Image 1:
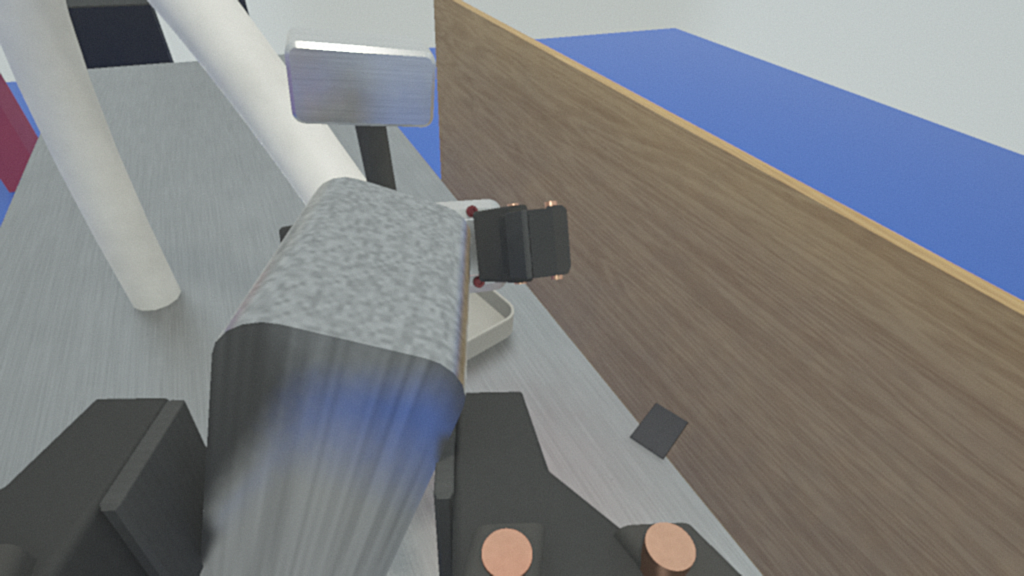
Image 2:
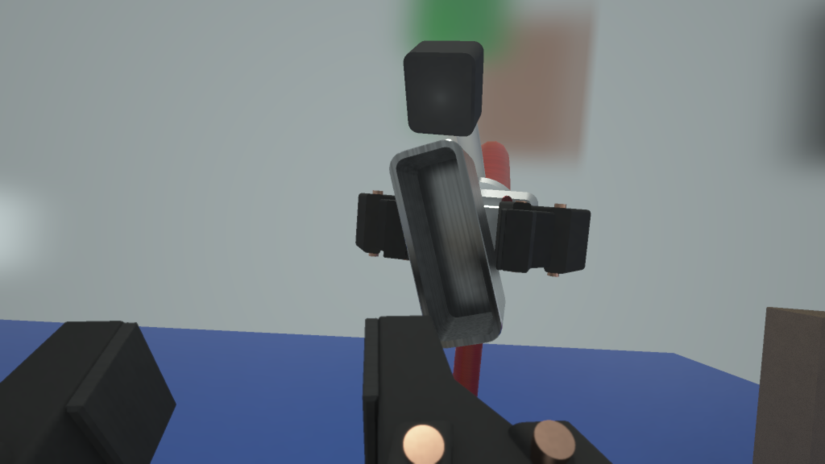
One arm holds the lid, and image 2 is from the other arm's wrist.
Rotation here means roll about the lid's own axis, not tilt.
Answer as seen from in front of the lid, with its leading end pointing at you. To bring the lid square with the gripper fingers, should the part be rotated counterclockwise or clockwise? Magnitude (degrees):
18° clockwise
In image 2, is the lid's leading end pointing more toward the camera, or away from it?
Toward
